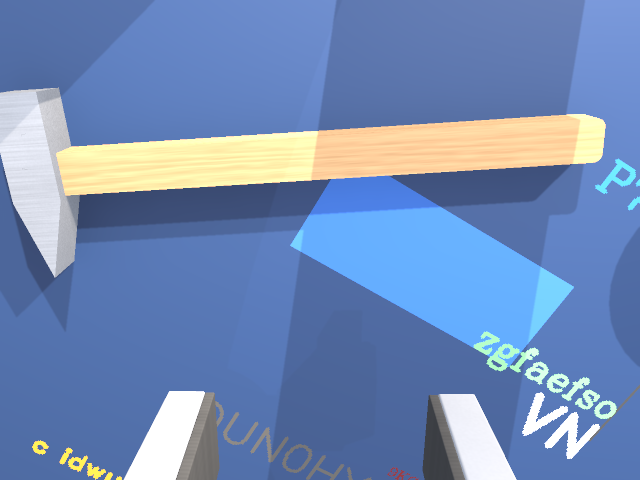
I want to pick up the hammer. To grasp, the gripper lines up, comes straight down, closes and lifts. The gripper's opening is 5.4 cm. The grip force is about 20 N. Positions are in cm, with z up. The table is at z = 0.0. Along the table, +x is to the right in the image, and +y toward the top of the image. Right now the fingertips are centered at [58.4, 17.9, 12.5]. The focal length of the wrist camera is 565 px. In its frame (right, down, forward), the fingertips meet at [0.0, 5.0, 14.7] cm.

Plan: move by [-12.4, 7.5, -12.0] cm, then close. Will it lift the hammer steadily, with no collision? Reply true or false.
true
